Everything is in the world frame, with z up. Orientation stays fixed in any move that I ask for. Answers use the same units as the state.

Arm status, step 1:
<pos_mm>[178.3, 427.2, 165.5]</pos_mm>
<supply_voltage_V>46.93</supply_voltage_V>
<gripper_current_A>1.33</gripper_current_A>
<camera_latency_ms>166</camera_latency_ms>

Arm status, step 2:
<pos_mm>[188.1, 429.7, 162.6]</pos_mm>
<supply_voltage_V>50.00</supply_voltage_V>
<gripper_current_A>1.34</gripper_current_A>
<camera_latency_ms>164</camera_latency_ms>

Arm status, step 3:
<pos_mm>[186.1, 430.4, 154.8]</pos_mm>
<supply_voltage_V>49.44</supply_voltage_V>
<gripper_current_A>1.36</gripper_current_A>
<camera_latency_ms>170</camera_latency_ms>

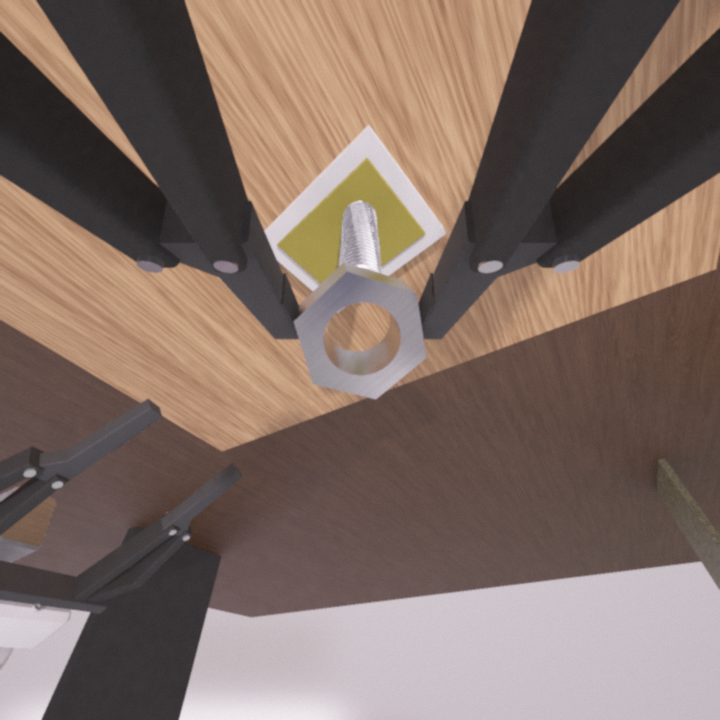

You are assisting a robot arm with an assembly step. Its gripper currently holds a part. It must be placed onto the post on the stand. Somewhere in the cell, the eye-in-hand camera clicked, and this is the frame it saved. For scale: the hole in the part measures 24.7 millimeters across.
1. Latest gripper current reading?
1.36 A

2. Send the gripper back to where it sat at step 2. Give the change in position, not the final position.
[2.0, -0.7, 7.8]

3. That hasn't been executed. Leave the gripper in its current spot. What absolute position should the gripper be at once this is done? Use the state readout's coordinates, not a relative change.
[186.1, 430.4, 154.8]
